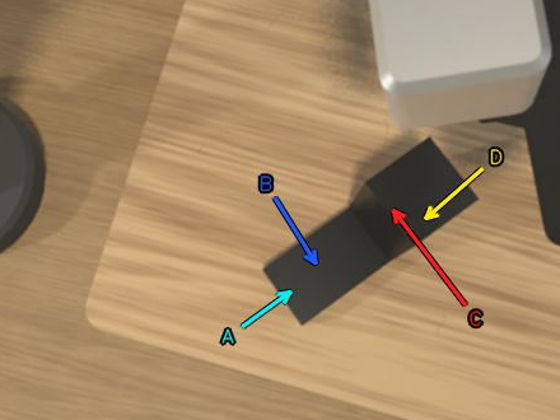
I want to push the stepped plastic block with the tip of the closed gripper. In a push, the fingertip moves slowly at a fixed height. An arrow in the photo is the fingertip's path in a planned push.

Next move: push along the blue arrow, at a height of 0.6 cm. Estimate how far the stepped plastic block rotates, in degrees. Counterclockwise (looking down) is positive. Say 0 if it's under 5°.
25
